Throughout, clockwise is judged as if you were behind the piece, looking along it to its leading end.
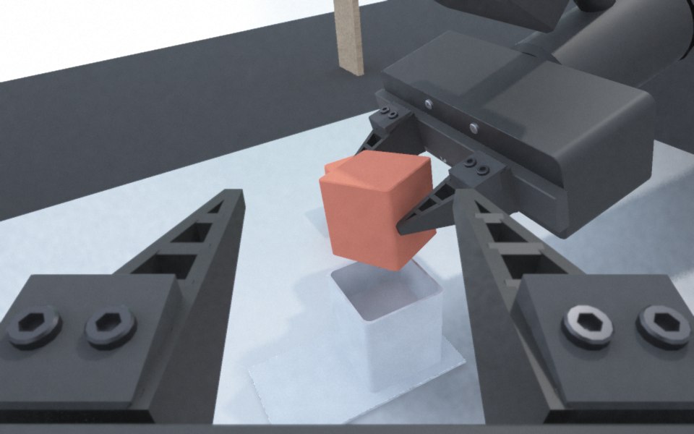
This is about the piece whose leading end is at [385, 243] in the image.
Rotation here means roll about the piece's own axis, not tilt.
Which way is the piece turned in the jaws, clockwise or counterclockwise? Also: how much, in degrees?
counterclockwise, 28°

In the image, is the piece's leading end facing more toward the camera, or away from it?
away

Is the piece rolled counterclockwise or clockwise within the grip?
counterclockwise
